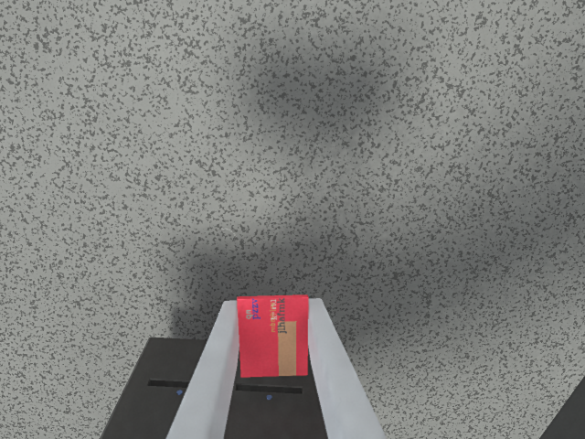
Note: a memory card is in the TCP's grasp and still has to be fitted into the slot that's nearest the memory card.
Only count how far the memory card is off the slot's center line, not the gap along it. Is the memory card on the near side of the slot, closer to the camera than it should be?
Yes
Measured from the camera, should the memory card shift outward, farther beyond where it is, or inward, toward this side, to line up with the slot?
Outward
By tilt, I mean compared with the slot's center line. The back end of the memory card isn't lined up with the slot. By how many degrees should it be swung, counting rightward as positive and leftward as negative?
+5°
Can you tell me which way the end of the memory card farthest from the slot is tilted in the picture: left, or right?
Left
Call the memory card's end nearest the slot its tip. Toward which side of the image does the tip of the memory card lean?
Right
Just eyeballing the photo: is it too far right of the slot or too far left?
It's too far right.
